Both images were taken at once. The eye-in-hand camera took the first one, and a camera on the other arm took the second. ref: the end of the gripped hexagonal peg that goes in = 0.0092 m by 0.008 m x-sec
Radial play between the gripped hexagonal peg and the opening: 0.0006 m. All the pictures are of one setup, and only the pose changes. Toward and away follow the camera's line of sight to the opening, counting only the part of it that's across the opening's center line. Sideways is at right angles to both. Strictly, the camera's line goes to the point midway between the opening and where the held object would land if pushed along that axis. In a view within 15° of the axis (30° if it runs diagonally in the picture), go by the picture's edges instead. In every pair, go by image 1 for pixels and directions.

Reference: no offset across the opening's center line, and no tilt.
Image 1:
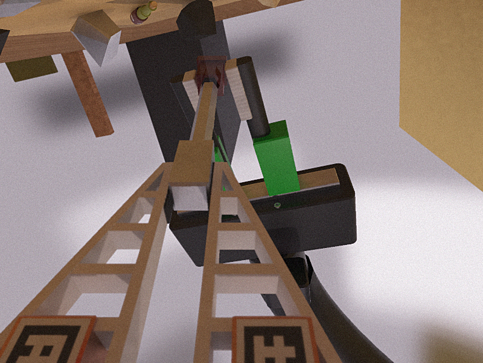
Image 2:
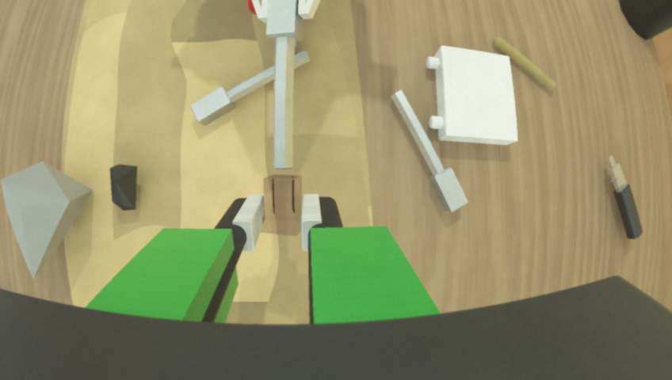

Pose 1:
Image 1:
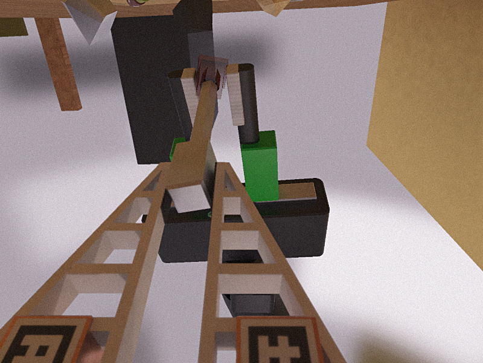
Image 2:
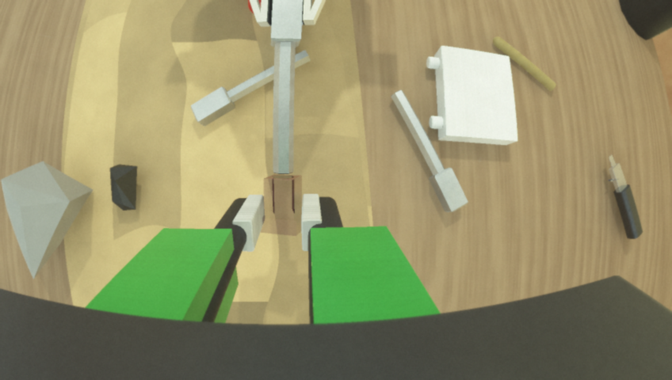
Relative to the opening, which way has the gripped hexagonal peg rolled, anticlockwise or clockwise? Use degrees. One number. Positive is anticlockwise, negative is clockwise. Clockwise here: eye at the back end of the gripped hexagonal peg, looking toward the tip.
22

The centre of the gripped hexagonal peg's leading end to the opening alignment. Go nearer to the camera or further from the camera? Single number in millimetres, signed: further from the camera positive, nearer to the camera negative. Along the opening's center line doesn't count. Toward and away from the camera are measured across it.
0.6
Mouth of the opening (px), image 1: (209, 87)
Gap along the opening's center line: 1.7 mm

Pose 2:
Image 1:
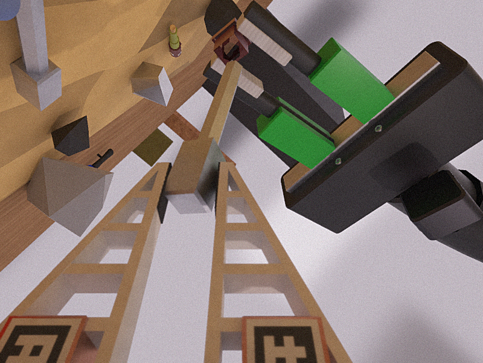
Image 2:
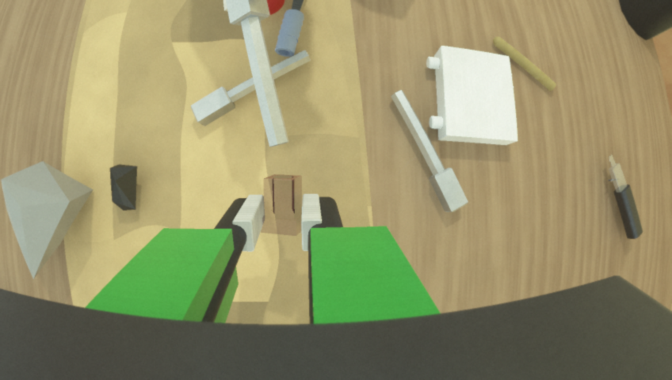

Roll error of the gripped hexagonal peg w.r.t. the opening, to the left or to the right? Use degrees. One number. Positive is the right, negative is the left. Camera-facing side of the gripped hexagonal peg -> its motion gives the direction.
19

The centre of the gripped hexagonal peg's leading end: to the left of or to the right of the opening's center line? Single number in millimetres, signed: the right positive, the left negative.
2.2

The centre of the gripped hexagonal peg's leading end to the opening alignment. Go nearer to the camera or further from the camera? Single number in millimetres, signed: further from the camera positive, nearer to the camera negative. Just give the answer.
-2.9
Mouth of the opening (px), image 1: (230, 52)
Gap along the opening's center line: 14.6 mm

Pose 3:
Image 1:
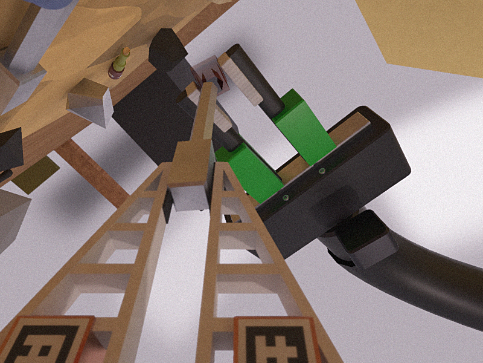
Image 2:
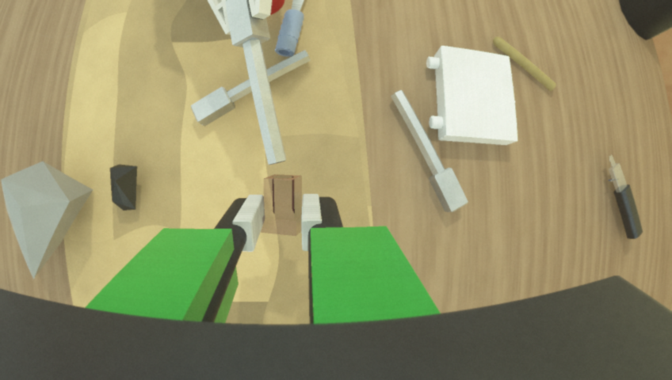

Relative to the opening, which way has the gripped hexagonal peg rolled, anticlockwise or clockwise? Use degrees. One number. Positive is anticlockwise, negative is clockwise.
-17

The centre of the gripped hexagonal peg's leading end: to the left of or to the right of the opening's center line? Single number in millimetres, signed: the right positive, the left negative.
-3.3

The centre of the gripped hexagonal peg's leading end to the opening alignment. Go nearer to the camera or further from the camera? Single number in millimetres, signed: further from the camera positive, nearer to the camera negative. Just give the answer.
2.1
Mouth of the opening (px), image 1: (214, 85)
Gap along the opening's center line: 5.9 mm

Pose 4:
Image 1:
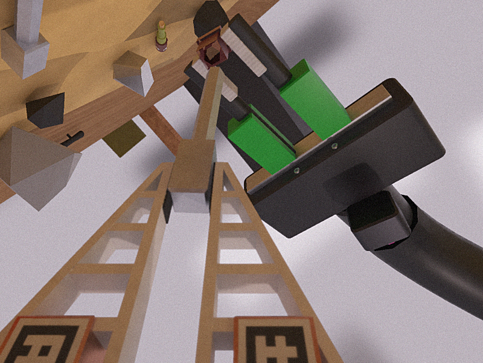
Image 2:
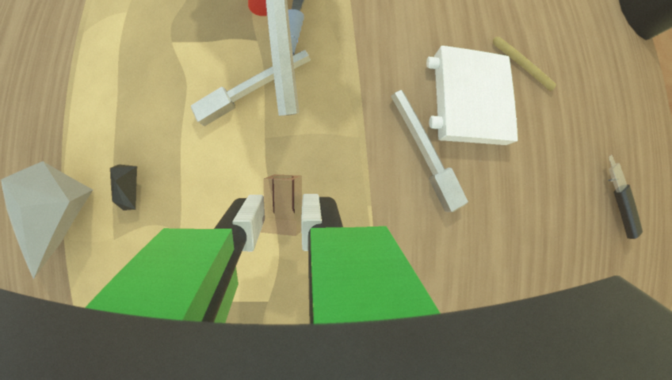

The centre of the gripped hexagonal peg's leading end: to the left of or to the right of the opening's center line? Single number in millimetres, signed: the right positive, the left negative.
4.2
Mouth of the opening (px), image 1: (211, 55)
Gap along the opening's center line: 27.6 mm

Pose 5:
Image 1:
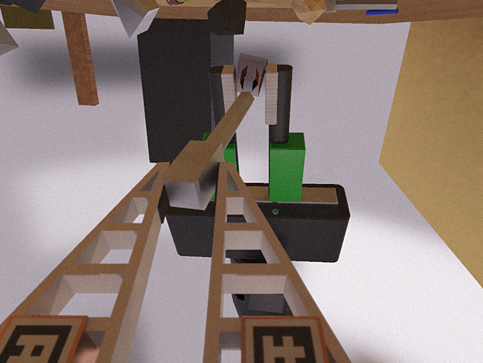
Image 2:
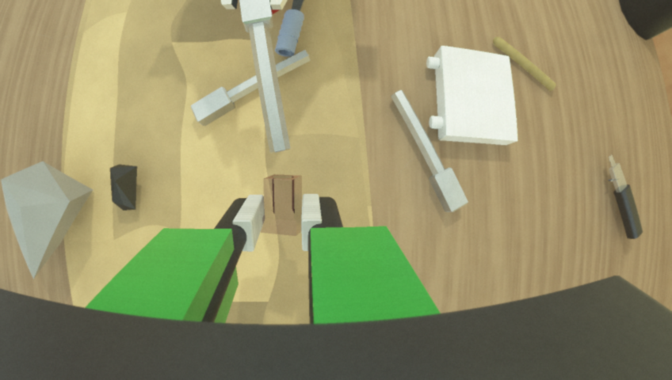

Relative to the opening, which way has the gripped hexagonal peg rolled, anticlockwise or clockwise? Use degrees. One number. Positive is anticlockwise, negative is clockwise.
19

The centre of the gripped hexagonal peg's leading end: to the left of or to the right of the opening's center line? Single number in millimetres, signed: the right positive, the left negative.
-0.3

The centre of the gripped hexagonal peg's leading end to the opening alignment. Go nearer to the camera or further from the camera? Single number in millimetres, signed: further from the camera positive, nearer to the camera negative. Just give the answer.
-3.3
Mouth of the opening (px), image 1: (249, 84)
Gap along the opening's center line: 11.7 mm
